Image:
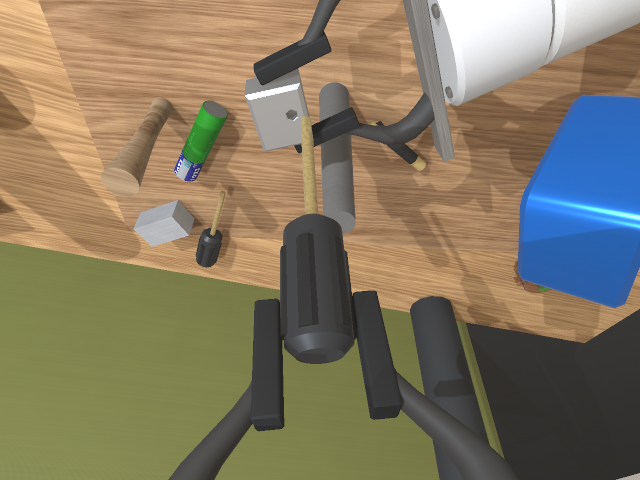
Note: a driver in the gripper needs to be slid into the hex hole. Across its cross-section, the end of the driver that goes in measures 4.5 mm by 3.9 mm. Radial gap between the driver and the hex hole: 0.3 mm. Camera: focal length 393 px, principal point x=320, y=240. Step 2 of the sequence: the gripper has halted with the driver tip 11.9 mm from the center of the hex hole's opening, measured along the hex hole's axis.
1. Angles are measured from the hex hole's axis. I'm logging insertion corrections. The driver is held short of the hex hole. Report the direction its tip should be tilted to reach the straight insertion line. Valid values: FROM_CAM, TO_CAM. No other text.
FROM_CAM
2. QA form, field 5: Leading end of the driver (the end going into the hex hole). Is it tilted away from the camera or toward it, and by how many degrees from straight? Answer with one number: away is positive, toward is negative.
-9°
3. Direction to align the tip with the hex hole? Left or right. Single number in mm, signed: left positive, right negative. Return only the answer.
5.6
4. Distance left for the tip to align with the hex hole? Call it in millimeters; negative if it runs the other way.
5.6
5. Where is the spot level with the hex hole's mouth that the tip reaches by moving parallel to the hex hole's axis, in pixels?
x=304, y=105
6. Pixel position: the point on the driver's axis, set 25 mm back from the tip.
x=308, y=164
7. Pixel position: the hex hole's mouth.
x=291, y=115
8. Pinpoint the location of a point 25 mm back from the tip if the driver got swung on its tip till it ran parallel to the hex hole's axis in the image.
x=310, y=155
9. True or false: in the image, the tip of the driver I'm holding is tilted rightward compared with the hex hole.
True
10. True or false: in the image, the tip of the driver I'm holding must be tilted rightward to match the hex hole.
False
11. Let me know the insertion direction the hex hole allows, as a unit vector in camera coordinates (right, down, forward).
[-0.09, -0.72, 0.69]
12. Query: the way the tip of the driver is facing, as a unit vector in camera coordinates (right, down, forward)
[-0.06, -0.82, 0.57]
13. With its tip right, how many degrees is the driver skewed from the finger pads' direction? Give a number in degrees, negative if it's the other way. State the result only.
2
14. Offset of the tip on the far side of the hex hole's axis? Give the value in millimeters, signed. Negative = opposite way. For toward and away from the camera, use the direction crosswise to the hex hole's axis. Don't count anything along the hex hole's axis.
-4.0
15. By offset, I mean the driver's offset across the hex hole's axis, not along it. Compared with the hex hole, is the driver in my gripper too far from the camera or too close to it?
It's too close to the camera.
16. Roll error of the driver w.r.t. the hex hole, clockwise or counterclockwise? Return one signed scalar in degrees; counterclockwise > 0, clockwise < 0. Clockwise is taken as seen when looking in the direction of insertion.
-1
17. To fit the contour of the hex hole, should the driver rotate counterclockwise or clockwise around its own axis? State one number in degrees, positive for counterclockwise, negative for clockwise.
1
